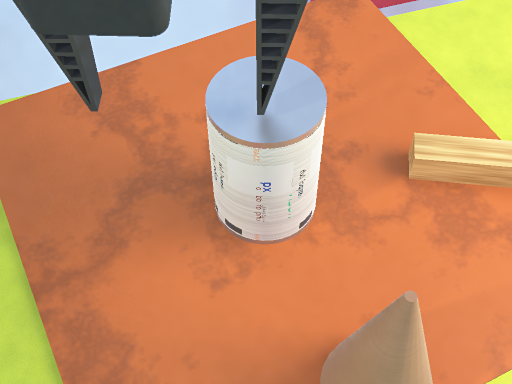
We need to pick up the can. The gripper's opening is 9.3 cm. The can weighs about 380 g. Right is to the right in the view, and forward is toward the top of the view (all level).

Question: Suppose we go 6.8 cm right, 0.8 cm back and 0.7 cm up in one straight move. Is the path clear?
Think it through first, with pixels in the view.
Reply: Path of the gripper's tip: (178, 103) to (294, 104)
Height above the table: 11.7 cm to 12.4 cm
Nothing is in the way.
Answer: Yes
